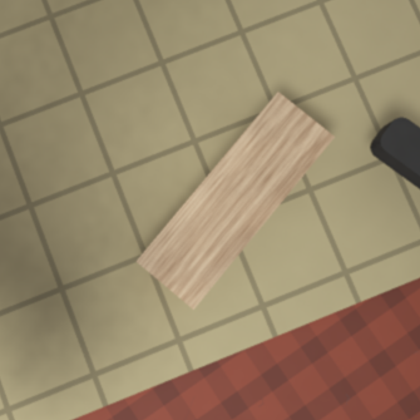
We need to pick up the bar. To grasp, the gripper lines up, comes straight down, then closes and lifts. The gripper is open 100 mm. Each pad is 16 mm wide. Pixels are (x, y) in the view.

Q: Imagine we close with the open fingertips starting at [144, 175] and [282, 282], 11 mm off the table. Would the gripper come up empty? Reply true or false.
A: false
